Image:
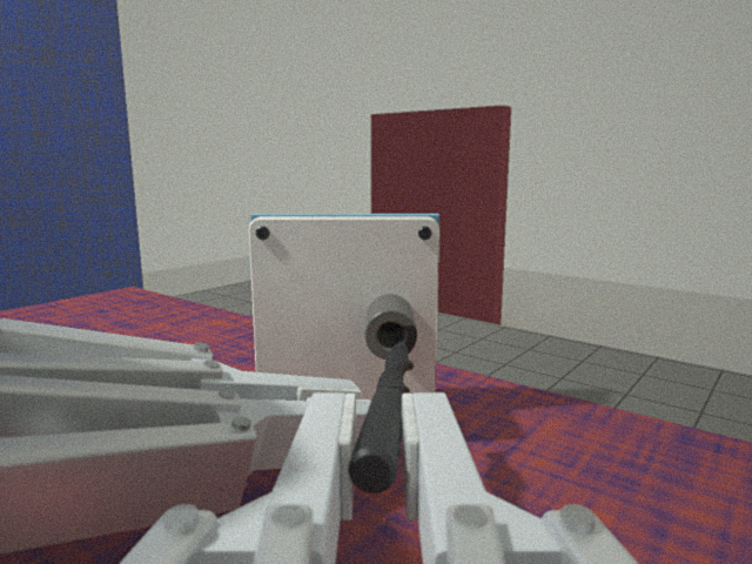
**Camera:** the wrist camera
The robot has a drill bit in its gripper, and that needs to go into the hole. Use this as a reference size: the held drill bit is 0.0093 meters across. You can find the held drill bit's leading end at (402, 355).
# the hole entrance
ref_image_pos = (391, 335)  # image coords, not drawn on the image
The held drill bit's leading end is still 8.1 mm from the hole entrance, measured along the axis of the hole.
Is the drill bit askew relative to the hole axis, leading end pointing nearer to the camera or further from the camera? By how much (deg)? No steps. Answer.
5 degrees further
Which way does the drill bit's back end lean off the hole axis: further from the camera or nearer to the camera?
Nearer
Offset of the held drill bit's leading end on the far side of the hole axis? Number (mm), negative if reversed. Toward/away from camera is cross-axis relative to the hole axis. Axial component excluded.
4.4
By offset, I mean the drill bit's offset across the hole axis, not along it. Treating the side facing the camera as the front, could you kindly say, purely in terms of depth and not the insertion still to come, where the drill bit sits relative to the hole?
Behind it
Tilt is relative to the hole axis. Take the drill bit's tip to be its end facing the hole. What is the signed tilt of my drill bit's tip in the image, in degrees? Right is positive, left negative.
6°
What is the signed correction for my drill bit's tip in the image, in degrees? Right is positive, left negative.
-6°
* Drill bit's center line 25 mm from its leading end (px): (395, 378)
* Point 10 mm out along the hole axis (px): (391, 345)
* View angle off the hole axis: 18 degrees
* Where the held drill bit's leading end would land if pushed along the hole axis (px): (401, 347)
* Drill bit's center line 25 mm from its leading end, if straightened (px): (405, 385)
